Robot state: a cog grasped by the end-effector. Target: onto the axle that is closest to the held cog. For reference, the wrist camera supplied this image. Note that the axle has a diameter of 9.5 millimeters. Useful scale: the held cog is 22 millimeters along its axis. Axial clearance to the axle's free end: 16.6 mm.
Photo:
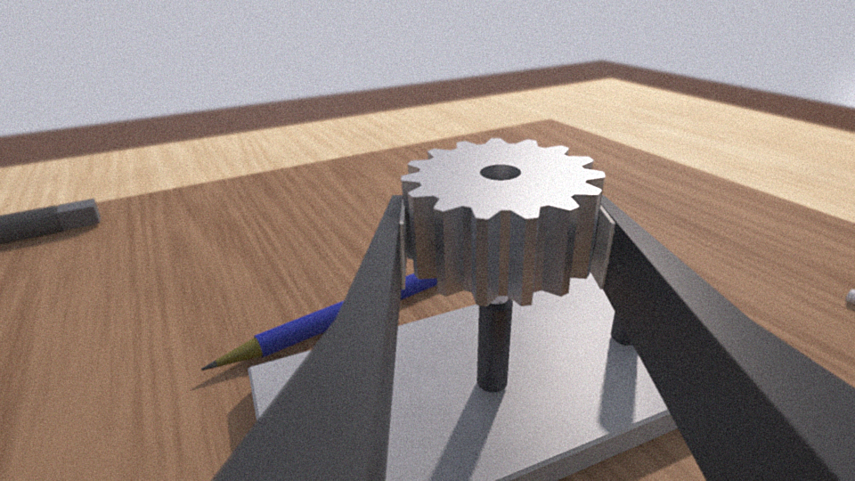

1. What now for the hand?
Swing the cog's top 2° away from the viewer, pivoting on its leading end. Move the cog 2.9 mm away from the viewer. Then guide it straight on.
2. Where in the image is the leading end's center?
(498, 250)
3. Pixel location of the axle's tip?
(496, 297)
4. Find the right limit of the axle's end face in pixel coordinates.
(507, 298)
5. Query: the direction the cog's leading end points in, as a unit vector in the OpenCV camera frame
[0.05, 0.86, 0.51]
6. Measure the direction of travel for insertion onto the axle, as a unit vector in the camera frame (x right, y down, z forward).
[0.02, 0.88, 0.48]
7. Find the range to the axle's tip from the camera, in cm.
14.6 cm
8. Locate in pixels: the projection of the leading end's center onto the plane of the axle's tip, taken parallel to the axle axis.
(495, 303)
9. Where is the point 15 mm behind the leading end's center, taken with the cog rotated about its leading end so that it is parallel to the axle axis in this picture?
(501, 197)
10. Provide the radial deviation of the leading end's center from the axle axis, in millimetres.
2.9 mm
